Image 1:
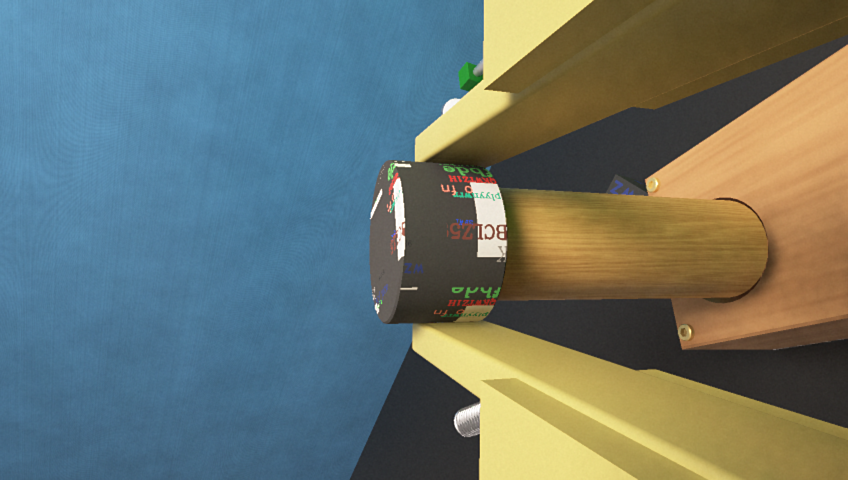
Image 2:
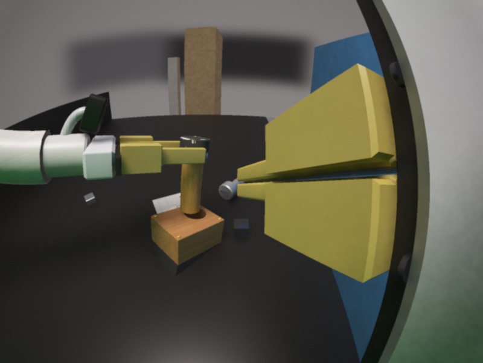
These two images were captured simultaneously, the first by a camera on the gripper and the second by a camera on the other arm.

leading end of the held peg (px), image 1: (721, 248)
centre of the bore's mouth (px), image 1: (718, 250)
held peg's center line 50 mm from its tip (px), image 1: (589, 246)
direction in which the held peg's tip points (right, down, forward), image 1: [0.96, 0.02, 0.28]
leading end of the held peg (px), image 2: (189, 209)
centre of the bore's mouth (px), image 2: (195, 213)
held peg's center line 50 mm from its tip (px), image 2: (191, 179)
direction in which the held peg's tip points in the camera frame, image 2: [-0.15, 0.94, 0.31]
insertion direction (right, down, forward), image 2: [-0.17, 0.93, 0.34]
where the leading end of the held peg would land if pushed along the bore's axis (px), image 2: (189, 213)
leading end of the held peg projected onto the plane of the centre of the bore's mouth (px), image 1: (743, 250)

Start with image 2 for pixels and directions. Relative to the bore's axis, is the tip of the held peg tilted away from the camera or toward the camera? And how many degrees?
toward, 2°

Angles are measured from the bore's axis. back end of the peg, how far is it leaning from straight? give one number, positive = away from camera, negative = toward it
+2°

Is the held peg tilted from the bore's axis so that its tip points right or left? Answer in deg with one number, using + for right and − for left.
1

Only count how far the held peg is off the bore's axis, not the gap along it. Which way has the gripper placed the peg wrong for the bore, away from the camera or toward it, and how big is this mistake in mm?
Toward the camera, 3.8 mm.

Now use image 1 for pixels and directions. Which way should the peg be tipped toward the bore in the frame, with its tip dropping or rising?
dropping

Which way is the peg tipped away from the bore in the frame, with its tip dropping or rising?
rising
